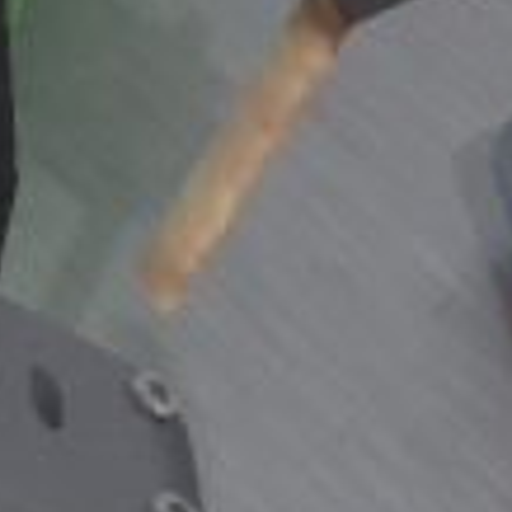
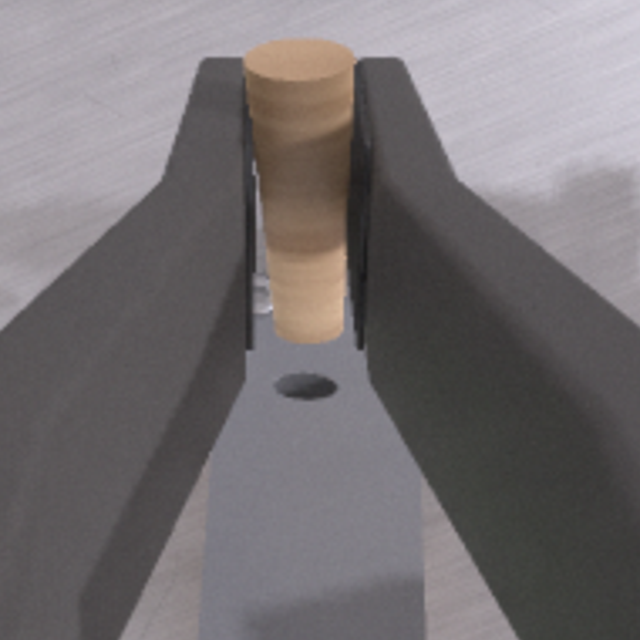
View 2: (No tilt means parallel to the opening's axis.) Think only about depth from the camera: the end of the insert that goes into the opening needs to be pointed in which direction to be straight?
Toward the camera
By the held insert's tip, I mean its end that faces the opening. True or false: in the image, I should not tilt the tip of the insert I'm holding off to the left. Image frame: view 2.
False
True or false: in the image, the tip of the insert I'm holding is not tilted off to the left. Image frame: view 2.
True
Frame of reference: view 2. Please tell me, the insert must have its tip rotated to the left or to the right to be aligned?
To the left.
